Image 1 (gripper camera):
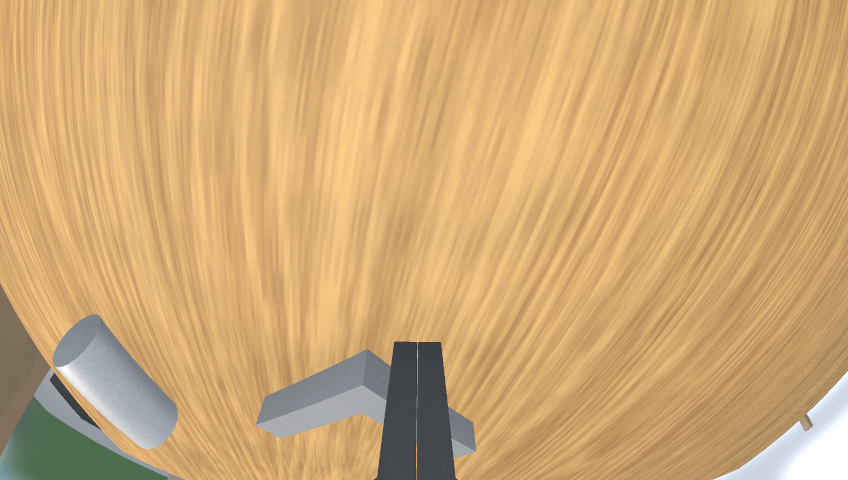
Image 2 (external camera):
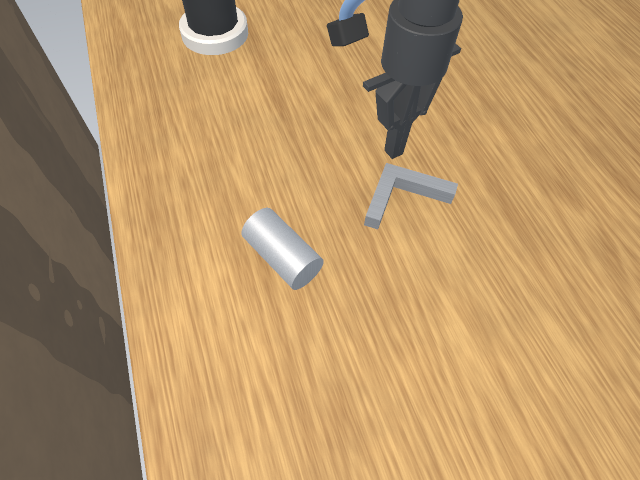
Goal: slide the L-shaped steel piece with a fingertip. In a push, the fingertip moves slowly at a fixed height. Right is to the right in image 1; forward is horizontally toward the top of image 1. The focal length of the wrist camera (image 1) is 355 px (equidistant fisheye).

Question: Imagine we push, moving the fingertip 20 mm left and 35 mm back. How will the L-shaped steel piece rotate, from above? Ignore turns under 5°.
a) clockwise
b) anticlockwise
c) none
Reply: b

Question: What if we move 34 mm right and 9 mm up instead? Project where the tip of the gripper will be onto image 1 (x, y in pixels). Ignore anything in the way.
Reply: (522, 373)

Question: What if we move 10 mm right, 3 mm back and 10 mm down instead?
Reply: (444, 340)

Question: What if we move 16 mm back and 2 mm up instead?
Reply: (418, 386)
